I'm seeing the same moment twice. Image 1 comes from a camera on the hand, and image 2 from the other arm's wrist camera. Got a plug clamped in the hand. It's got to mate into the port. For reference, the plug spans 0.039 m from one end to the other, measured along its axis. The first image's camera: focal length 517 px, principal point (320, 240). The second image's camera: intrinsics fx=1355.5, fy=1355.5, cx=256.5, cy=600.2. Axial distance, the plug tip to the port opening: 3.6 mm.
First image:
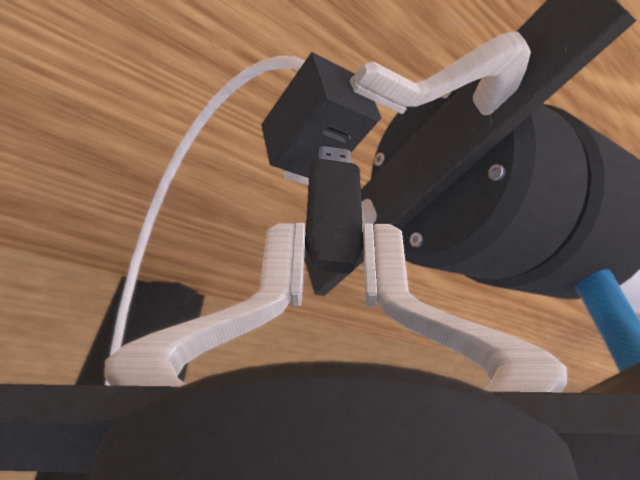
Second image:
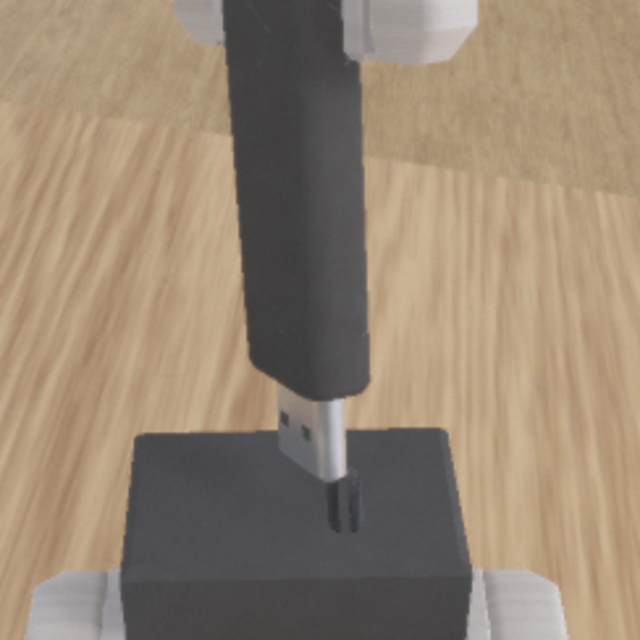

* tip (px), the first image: (334, 151)
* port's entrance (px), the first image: (337, 135)
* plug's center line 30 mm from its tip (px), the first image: (334, 236)
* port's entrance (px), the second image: (344, 498)
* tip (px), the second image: (312, 463)
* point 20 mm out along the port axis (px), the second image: (350, 269)
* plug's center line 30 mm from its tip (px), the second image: (289, 42)
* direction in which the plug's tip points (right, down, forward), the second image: [0.07, 0.88, 0.48]
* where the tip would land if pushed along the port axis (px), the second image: (312, 499)
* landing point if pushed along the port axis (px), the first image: (331, 141)
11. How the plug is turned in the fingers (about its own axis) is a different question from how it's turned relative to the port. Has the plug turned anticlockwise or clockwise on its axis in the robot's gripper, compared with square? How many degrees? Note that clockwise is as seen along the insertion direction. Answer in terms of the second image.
clockwise, 10°
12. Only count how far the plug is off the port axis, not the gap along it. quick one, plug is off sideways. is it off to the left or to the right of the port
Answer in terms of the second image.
to the left
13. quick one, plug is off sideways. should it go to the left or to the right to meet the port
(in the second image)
to the right
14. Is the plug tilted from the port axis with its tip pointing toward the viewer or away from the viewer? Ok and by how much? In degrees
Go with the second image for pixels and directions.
toward, 14°
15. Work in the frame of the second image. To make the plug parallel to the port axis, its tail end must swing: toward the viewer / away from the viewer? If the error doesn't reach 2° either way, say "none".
toward
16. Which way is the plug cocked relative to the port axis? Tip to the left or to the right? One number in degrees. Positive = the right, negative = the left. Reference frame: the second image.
+3
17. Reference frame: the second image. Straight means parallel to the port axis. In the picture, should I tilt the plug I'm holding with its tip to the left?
Yes
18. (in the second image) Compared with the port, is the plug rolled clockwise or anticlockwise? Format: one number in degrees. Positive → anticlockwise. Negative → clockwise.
+26
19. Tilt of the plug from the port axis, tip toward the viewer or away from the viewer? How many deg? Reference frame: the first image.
away, 9°
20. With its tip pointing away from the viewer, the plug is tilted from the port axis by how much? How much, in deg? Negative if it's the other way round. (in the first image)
+9
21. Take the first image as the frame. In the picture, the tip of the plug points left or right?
right
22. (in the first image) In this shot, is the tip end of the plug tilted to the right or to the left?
It's tilted to the right.
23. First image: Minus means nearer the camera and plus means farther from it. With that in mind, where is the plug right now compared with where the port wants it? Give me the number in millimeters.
+2 mm
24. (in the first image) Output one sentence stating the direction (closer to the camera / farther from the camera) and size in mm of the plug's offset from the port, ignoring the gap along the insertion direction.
The plug is 2 mm farther from the camera.
